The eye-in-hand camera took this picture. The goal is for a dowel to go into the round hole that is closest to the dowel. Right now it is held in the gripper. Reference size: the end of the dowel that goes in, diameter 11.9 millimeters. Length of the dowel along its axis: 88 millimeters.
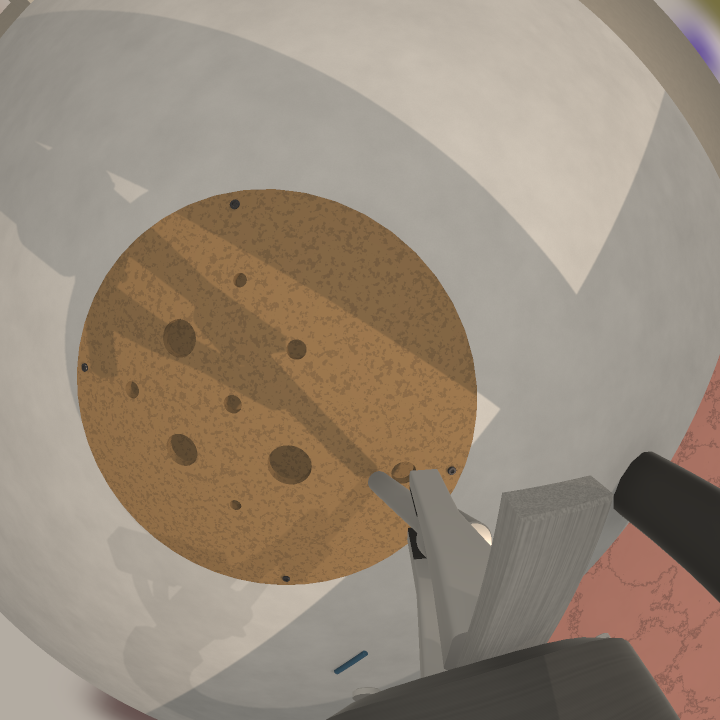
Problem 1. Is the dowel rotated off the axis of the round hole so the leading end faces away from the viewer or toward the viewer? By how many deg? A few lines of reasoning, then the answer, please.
Leading end at x=378, y=481
30 mm back along its center line: x=398, y=498
If it were straight, that would be at x=387, y=513
The difference has a component of 8.4 px toward the viewer
At about 1.68 px/mm, that's 8.4 / 1.68 = 5.0 mm
Its back end leans asin(5.0 / 30) = 10° that way, so its leading end points away from the viewer
So: Away, 10°
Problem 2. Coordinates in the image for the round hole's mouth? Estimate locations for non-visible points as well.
x=403, y=472
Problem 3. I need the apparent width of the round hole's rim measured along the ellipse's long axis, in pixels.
26 px
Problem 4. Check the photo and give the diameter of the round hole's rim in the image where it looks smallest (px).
21 px
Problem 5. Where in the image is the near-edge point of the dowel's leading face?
x=374, y=472
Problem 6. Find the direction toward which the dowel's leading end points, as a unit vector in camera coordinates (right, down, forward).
[-0.26, 0.08, 0.96]
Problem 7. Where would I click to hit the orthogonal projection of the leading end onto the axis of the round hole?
x=406, y=478
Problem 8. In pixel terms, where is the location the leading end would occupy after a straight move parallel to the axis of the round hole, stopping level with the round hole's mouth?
x=376, y=475
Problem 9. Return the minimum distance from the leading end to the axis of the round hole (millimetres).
15.6 mm
